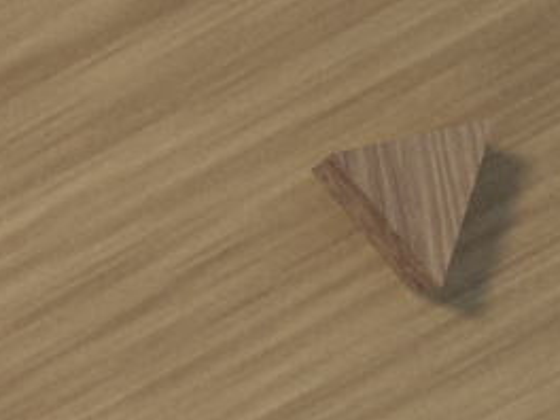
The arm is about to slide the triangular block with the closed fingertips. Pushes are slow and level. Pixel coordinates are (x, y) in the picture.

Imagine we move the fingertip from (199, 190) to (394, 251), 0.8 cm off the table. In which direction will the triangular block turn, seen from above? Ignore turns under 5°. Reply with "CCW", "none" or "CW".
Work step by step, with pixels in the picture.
In the picture, it goes mostly right.
The center of mass is at (408, 193).
The push's line passes below the center of mass.
Pushing right, below the center of mass, turns it counterclockwise.
Answer: CCW
